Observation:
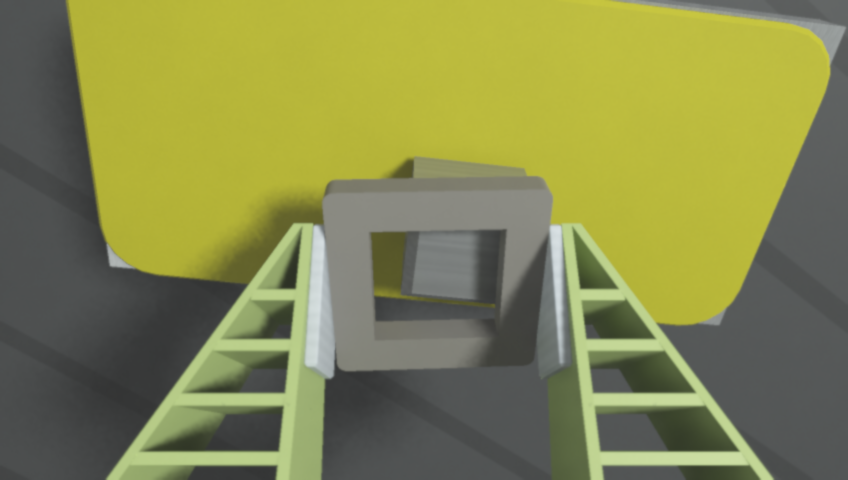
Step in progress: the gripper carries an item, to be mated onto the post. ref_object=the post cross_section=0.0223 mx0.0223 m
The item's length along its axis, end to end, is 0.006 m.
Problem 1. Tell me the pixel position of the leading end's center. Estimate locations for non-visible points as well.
(435, 270)
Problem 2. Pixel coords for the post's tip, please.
(467, 256)
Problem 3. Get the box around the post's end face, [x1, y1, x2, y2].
[411, 205, 526, 302]
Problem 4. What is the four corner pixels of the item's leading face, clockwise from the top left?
(324, 178), (546, 175), (528, 346), (340, 351)
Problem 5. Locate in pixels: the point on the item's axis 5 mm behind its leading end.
(437, 285)
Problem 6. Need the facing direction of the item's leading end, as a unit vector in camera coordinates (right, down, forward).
[-0.04, -0.49, 0.87]
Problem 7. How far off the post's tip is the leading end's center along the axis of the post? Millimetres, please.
1 mm
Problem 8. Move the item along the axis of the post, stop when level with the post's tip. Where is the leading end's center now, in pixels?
(435, 266)
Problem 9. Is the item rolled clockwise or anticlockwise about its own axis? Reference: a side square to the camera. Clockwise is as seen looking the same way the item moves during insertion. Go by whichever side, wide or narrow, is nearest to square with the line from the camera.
Clockwise
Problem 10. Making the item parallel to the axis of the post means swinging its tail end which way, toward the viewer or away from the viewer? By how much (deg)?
1.9° toward
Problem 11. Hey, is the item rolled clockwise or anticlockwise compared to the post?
Anticlockwise
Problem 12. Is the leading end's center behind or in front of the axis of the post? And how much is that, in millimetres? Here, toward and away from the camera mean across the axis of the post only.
2 mm behind
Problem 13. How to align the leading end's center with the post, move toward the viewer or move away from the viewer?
Toward
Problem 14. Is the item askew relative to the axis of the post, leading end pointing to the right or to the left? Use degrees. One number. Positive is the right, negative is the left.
-2.3
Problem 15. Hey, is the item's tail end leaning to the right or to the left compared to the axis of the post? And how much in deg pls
2.3° right
